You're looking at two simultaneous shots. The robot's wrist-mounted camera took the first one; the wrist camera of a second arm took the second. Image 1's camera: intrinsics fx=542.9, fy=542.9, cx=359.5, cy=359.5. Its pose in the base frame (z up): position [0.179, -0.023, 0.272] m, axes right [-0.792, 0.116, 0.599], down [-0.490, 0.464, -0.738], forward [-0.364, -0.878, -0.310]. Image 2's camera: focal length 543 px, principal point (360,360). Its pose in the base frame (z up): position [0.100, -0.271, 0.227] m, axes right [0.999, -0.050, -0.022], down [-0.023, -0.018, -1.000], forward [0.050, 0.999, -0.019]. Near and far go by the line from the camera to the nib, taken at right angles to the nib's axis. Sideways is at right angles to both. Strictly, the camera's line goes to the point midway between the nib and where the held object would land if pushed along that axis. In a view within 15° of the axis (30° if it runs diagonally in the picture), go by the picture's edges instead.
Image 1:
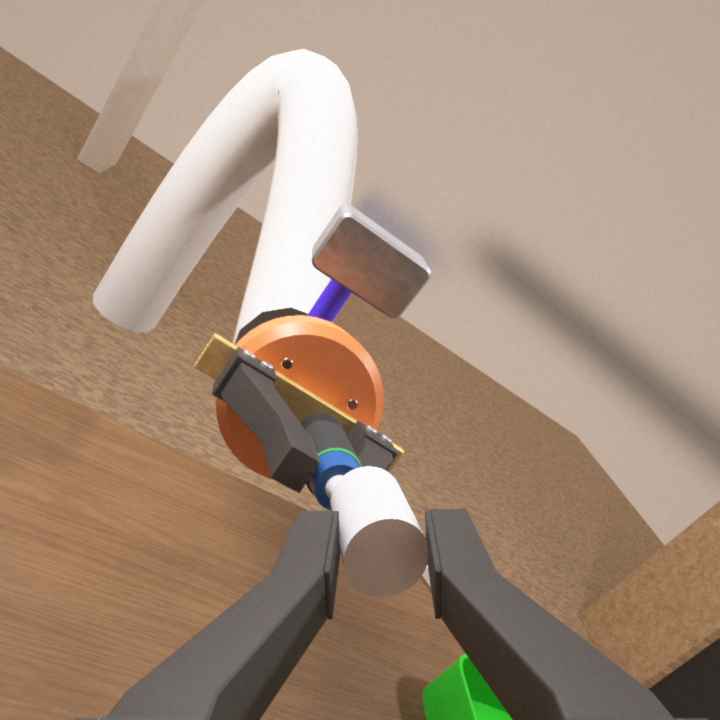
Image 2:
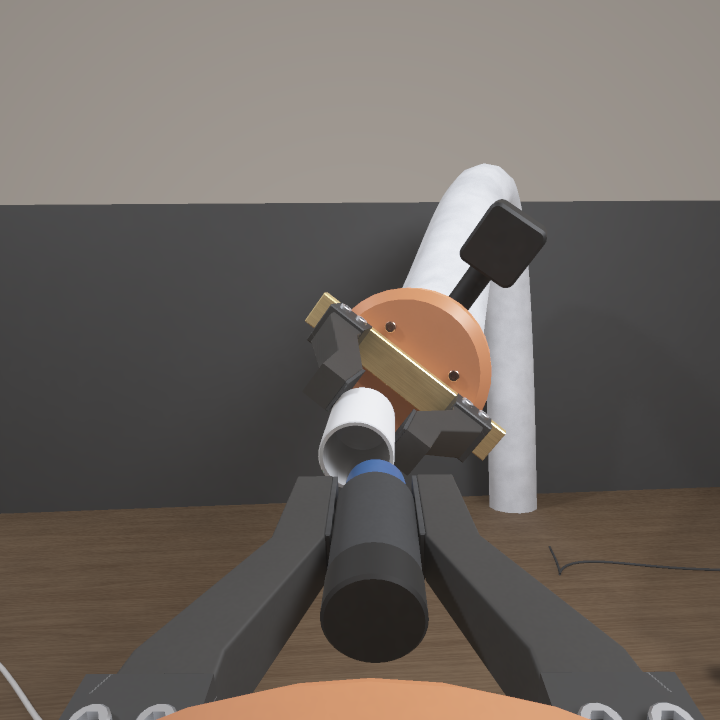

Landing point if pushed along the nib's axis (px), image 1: (363,494)

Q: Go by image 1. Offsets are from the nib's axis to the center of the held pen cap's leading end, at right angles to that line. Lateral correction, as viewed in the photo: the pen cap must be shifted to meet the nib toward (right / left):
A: Left

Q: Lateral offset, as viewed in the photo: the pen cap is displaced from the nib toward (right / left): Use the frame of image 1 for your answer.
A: Right
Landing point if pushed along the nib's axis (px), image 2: (355,462)

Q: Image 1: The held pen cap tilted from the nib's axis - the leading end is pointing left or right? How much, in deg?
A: 3 degrees right
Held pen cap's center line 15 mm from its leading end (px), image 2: (359,434)
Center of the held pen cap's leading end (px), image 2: (356,457)
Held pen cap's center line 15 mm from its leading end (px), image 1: (376,527)
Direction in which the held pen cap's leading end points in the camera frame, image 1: [-0.16, -0.22, 0.96]
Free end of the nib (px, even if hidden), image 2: (375,474)
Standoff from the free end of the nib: 3 mm
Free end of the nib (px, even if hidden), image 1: (342,496)
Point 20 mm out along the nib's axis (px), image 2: (376,440)
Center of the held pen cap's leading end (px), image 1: (365,499)
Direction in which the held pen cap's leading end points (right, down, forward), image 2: [-0.06, 0.25, -0.97]

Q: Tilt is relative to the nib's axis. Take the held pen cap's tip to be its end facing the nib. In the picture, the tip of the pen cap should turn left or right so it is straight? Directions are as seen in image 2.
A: right

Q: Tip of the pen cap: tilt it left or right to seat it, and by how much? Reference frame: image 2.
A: Right by 2°
